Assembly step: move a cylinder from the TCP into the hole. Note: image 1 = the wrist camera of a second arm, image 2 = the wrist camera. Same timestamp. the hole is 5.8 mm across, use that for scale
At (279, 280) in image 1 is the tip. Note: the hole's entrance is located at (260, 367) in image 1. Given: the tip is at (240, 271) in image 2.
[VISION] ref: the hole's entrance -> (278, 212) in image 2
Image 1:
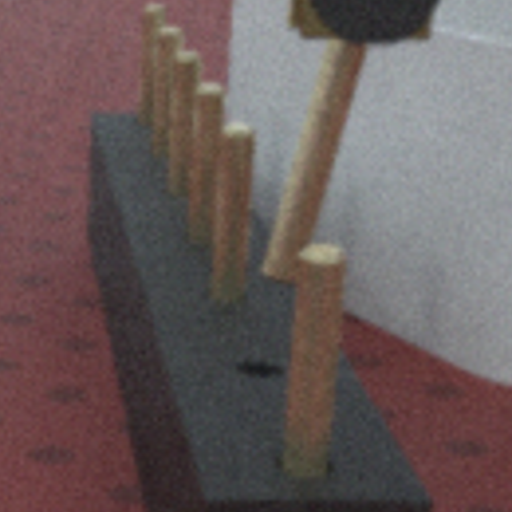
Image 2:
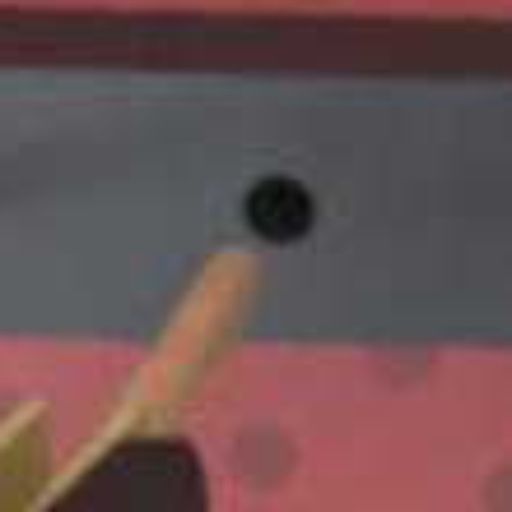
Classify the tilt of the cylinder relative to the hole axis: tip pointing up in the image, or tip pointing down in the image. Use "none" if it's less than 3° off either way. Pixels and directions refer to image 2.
up
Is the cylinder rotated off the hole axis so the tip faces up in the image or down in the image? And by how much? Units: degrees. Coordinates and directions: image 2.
11° up
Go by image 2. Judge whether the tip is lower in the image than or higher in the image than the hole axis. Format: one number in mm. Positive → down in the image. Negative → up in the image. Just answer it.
1
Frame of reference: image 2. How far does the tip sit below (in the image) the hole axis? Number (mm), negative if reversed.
1
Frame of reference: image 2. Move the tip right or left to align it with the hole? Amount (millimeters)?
0 mm
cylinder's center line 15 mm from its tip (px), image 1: (315, 156)
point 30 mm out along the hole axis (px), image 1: (280, 116)
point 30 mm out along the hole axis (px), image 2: (155, 341)
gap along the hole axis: 11 mm
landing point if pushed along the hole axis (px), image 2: (279, 229)
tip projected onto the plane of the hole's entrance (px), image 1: (272, 367)
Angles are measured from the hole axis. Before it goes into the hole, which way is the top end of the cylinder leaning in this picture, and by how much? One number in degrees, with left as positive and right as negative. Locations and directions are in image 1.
-11°
